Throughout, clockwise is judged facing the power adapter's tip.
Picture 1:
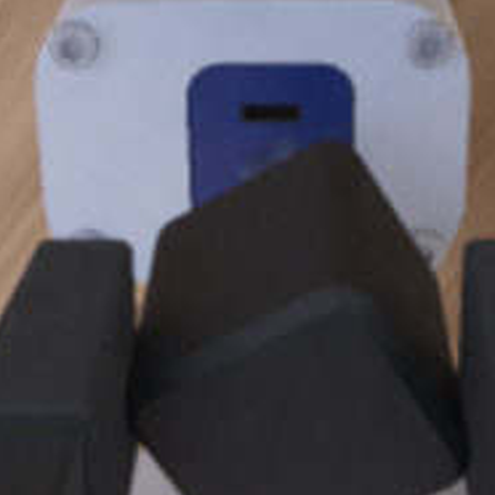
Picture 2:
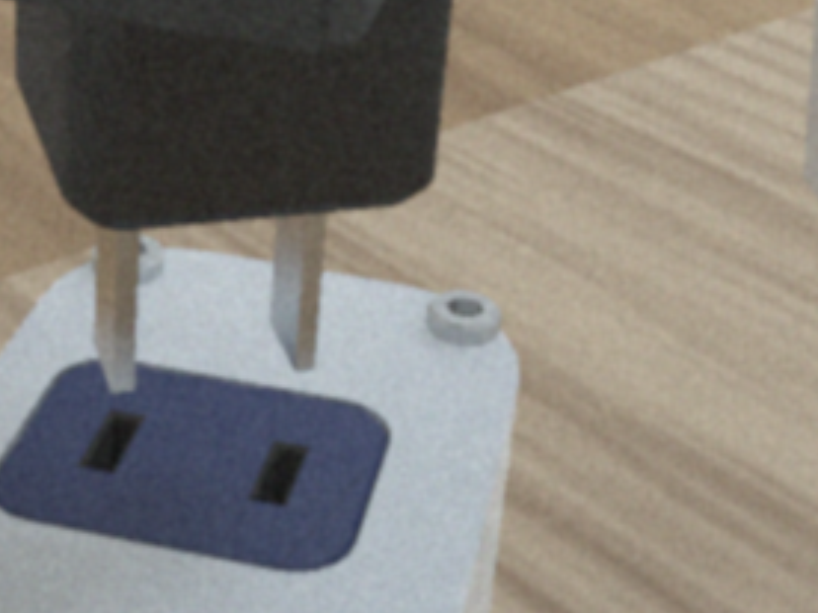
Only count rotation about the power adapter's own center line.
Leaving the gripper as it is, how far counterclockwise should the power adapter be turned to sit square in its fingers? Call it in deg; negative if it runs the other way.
30
